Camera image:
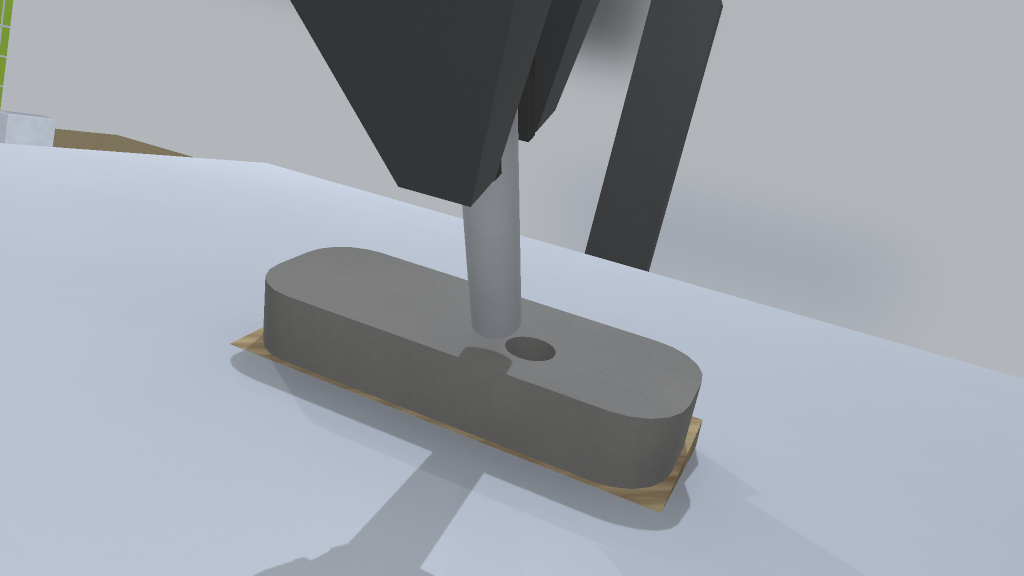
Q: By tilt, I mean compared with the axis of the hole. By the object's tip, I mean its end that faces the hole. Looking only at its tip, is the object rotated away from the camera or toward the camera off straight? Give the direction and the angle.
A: Away from the camera, 20.4°
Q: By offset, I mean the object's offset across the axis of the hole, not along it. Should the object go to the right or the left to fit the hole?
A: It should go to the right.
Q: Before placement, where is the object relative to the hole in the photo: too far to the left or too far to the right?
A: It's too far to the left.
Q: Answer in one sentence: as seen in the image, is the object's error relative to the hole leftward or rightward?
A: Its error is leftward.
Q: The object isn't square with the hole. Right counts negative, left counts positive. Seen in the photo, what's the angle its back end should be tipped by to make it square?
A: -8.0°
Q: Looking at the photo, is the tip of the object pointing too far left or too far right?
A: It's pointing too far right.
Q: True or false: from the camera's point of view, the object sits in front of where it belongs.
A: True
